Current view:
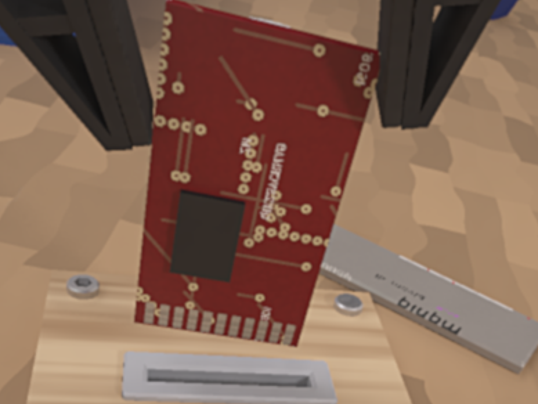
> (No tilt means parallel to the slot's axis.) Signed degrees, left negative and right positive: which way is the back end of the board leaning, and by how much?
+2.9°
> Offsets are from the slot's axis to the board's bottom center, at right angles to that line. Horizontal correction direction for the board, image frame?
right
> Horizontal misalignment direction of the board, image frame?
left
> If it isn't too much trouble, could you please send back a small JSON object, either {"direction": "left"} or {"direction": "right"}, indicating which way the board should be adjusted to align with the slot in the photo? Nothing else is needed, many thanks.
{"direction": "right"}
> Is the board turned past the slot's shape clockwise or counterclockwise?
clockwise
